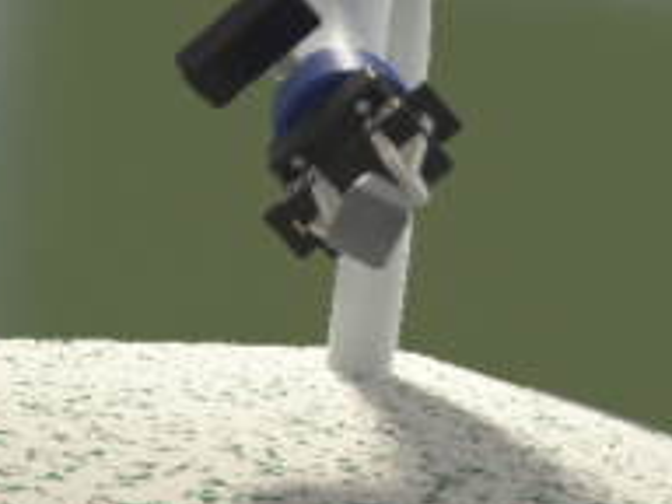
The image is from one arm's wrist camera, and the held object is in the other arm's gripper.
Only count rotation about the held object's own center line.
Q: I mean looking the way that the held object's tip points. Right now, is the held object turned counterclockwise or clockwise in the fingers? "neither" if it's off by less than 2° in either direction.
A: Clockwise
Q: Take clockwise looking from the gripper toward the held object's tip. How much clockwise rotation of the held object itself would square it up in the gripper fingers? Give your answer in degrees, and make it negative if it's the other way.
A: -23
